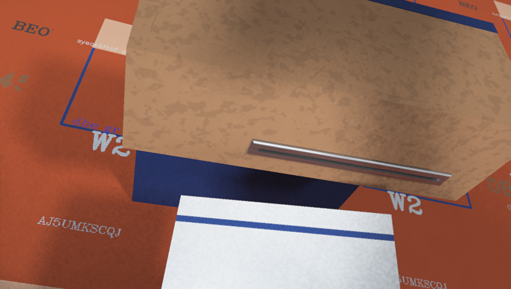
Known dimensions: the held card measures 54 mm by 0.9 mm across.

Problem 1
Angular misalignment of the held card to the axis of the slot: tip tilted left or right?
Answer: right
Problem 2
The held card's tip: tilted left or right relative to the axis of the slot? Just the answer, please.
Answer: right
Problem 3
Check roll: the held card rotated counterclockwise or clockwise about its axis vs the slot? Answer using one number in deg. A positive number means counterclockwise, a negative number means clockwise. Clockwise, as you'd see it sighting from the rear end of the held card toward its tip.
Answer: 13
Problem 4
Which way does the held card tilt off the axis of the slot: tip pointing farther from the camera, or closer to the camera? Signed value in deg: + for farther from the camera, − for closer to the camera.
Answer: 1
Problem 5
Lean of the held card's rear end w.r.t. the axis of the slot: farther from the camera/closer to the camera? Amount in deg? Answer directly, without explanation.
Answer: closer, 1°
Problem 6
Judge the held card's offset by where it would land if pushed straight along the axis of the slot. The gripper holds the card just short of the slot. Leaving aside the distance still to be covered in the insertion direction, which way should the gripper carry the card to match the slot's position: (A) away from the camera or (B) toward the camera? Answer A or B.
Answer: A
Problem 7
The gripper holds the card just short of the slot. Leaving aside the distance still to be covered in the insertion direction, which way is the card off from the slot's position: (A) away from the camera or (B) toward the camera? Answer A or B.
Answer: B
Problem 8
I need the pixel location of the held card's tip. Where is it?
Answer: (285, 205)
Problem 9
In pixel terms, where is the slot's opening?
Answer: (352, 165)
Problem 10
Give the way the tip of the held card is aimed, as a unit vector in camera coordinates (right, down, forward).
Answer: [0.08, -0.80, 0.60]
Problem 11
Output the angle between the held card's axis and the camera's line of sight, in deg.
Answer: 61°
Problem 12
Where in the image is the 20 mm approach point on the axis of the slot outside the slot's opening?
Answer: (362, 232)
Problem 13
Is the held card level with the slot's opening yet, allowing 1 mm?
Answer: no
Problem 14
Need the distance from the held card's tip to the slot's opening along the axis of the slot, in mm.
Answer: 13.3 mm
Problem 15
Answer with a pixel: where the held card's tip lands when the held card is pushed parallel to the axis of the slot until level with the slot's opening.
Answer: (284, 162)
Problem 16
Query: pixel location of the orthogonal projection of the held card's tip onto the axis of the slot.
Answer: (359, 208)
